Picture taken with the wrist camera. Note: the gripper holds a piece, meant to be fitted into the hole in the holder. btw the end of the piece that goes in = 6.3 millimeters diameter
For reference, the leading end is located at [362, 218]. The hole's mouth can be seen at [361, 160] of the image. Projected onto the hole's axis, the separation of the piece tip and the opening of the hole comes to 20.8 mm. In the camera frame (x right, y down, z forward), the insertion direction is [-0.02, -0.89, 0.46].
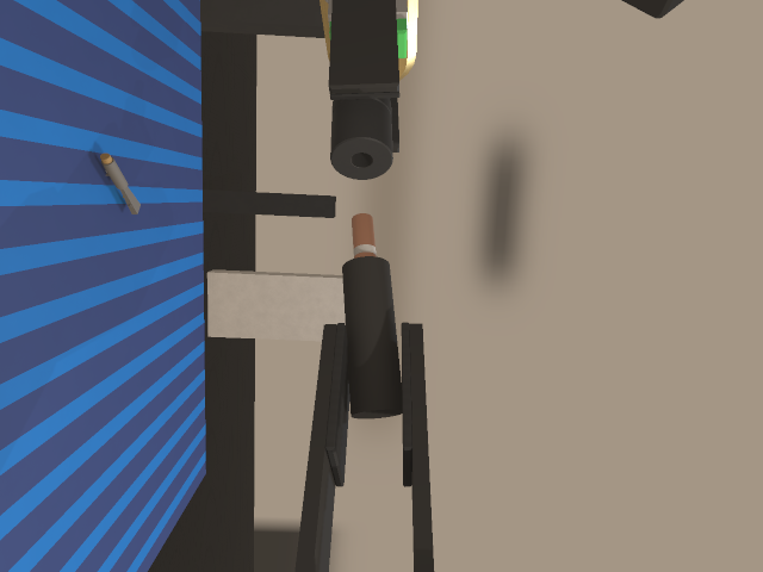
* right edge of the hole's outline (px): [372, 160]
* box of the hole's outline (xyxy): [350, 153, 372, 167]
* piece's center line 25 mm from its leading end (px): [368, 297]
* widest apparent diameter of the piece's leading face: 21 px
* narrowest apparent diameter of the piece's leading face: 11 px
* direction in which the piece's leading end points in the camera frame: [-0.08, -0.92, 0.39]
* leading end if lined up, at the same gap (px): [361, 215]
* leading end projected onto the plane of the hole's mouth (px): [362, 164]

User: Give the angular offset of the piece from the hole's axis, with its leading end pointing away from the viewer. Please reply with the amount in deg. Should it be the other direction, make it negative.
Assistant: -4

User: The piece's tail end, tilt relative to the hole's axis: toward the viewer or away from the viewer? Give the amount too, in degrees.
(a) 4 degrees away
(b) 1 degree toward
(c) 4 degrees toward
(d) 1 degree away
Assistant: a

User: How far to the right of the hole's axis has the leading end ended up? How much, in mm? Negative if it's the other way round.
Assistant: 0.1

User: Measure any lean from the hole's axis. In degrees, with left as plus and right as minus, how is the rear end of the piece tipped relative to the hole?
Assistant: -4°

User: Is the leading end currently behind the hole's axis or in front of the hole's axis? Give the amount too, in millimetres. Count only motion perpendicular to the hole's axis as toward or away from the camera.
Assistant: 1.6 mm behind

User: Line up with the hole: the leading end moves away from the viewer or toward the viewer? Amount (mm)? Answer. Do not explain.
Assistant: 1.6 mm toward
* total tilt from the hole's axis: 6 degrees
